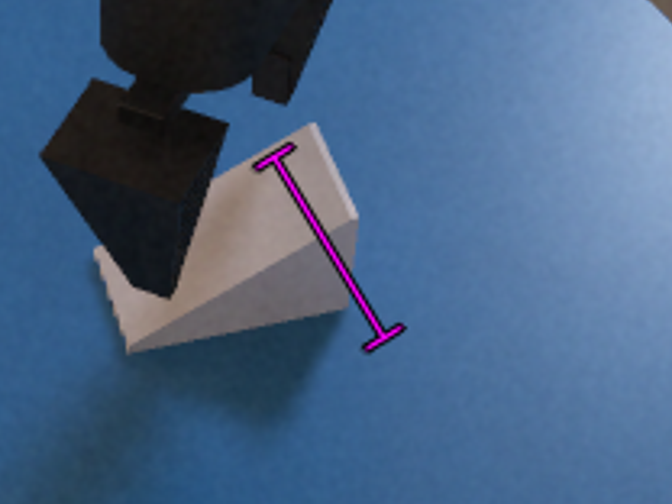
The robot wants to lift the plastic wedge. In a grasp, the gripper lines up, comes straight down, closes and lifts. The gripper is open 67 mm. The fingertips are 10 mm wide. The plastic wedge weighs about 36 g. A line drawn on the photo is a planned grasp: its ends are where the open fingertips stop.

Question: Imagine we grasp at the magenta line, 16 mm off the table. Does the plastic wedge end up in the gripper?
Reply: Yes.
